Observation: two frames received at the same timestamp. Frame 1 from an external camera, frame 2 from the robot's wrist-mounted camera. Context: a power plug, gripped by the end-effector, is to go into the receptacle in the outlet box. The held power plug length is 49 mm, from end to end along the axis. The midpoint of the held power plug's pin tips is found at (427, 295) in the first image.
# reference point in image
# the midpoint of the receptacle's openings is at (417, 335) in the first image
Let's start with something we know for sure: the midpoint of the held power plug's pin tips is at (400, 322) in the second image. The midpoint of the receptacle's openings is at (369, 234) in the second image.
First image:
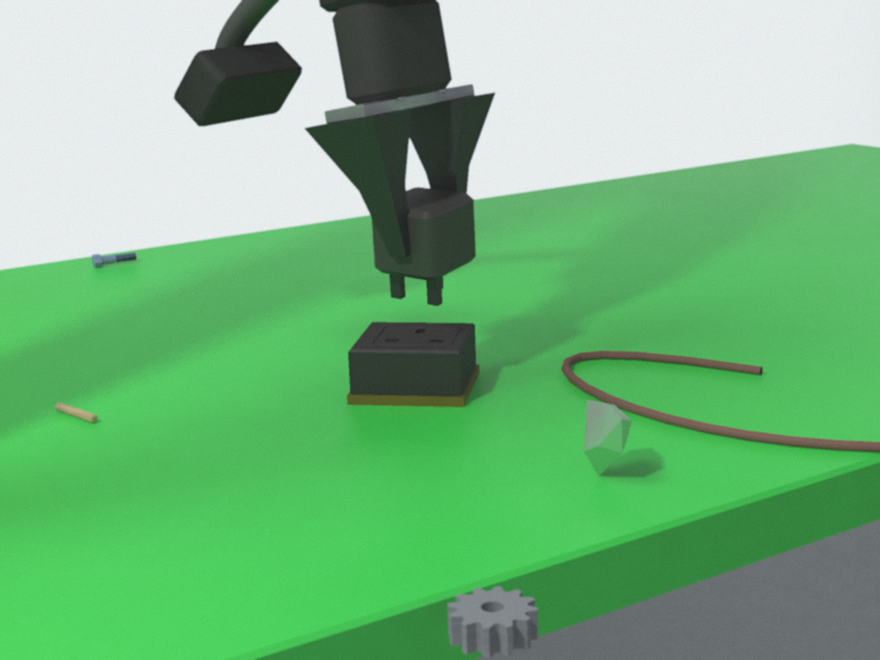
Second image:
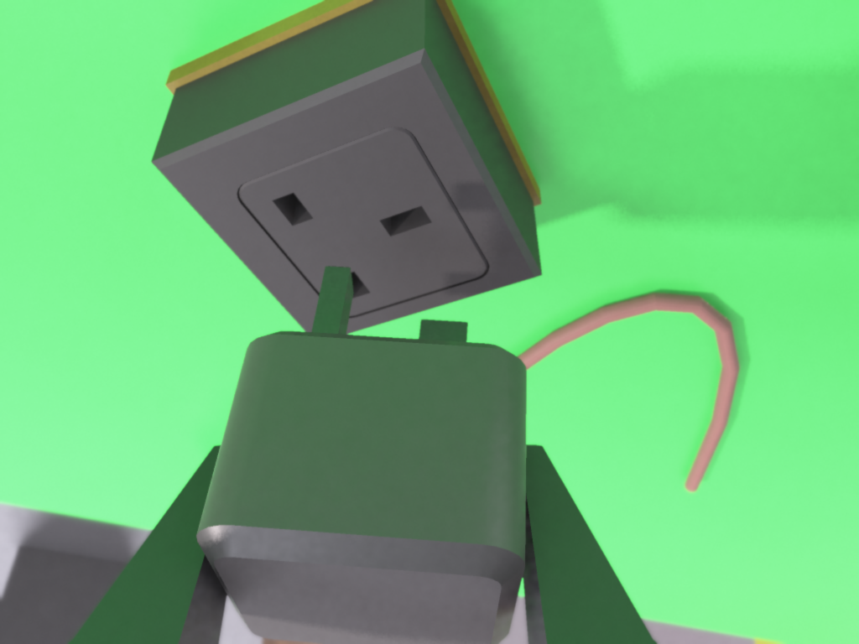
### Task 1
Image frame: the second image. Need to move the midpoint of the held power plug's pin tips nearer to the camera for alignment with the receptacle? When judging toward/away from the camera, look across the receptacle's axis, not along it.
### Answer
yes

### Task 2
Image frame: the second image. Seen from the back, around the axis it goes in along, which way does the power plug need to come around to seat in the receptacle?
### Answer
Counterclockwise

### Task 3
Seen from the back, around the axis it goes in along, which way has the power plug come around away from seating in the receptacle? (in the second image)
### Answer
Clockwise

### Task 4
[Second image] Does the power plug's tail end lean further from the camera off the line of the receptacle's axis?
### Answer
yes

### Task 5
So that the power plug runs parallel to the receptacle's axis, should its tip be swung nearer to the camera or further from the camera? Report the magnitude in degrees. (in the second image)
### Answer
2.6° further

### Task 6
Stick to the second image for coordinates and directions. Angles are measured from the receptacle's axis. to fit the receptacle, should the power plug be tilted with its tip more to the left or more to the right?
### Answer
left

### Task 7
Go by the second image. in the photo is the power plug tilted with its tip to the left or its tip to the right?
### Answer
right

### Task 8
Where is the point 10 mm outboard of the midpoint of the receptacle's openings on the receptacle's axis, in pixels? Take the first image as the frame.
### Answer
(416, 315)

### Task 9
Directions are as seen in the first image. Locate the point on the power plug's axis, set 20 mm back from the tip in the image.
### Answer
(425, 256)

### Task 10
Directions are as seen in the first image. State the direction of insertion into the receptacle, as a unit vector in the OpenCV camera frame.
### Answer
[0.03, 0.96, 0.27]

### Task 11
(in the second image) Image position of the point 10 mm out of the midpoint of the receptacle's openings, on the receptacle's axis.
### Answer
(366, 273)

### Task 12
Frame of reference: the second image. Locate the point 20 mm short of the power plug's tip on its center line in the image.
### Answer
(387, 423)

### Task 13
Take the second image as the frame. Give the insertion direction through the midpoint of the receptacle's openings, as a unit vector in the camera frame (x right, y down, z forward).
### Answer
[0.00, -0.76, 0.64]

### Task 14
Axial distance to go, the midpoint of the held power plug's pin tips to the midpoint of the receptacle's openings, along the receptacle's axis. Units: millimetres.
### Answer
19.3 mm

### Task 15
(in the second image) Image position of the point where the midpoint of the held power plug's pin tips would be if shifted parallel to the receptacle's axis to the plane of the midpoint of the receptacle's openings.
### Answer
(403, 243)

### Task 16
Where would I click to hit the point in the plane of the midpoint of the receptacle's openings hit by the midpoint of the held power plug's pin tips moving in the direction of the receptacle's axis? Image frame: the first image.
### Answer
(428, 332)

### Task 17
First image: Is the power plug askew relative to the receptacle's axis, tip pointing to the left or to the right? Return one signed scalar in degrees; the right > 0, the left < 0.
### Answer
+0.8

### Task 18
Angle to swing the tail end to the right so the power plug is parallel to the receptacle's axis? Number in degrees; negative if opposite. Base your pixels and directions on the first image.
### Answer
+0.8
